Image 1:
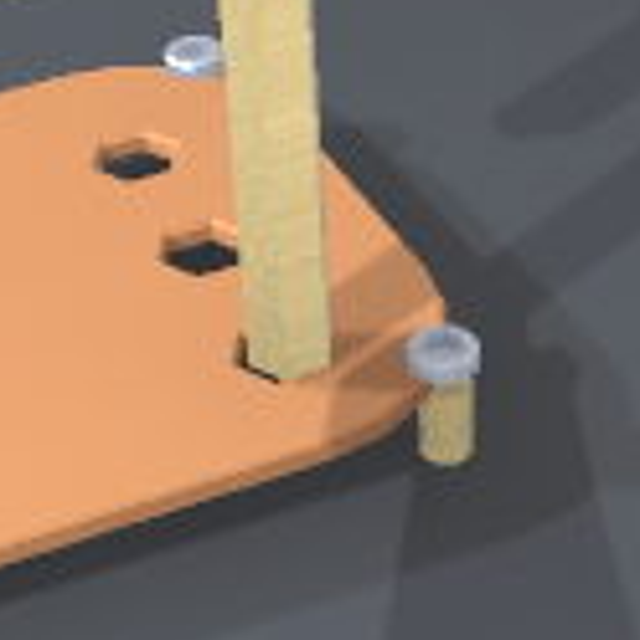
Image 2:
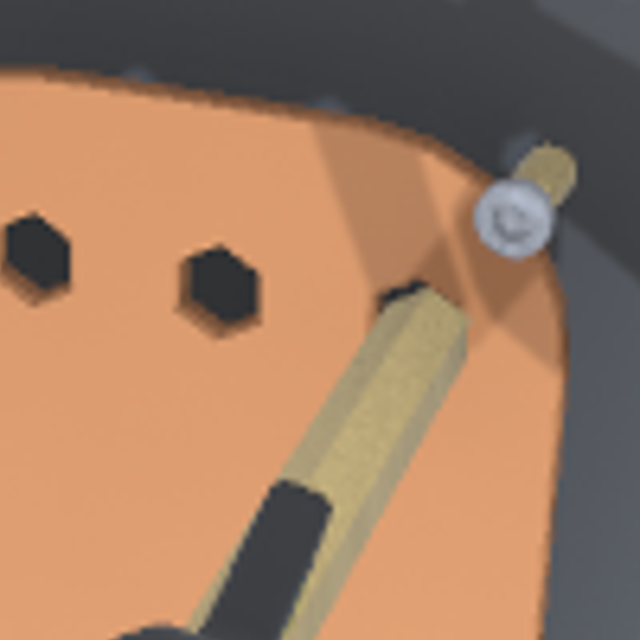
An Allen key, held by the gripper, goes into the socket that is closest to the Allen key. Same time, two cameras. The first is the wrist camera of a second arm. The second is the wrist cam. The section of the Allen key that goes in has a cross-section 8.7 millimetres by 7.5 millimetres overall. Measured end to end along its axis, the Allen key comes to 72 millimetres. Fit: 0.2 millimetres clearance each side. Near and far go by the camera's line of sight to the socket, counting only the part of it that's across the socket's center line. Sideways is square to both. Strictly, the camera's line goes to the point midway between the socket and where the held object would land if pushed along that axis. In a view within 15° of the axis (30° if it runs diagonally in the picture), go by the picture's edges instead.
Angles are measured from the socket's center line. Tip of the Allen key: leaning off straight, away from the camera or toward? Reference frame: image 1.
Away
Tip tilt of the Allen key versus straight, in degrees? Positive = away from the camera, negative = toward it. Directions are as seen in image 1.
+2.4°
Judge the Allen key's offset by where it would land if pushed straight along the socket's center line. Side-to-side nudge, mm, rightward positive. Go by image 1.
-0.8 mm
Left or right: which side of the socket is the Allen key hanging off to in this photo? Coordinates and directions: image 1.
right
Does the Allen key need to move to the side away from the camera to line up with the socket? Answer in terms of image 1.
Yes
